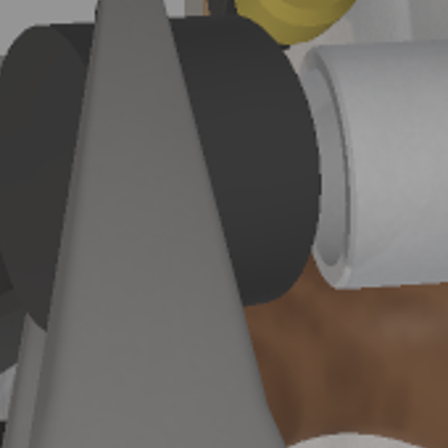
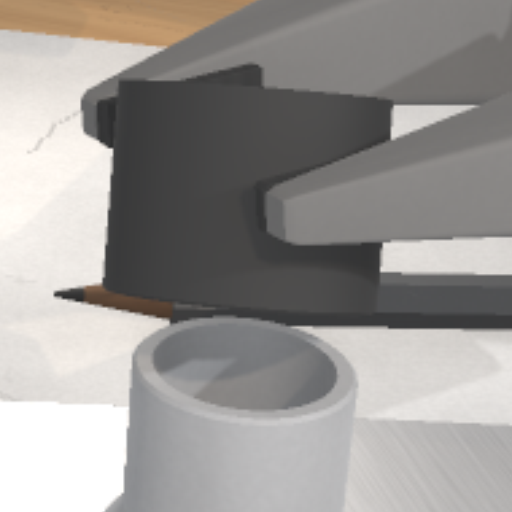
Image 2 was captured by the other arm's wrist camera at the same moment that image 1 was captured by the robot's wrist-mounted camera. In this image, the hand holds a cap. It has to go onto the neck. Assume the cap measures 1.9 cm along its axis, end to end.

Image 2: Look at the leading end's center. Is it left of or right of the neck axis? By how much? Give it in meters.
left, 0.001 m
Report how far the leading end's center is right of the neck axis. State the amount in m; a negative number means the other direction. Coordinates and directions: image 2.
-0.001
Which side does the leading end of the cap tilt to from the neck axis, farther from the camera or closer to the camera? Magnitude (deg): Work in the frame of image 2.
closer, 22°
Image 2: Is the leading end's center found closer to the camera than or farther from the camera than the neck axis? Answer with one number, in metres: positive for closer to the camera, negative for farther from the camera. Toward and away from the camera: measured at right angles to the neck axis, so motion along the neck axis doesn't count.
0.001
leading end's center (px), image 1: (241, 154)
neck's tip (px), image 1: (320, 164)
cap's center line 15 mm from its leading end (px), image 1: (88, 172)
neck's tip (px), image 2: (244, 365)
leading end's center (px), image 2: (238, 300)
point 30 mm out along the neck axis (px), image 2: (272, 56)
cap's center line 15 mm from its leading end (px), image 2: (250, 134)
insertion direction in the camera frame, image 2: [-0.02, 0.93, 0.36]
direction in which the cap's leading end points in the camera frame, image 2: [-0.08, 1.00, -0.01]
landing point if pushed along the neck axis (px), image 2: (232, 368)
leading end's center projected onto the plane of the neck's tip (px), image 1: (317, 150)
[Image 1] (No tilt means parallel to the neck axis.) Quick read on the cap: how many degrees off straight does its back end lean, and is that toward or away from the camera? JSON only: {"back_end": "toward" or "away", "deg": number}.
{"back_end": "toward", "deg": 22}
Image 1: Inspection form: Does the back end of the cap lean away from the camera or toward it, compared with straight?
The back end leans 22° toward the camera.
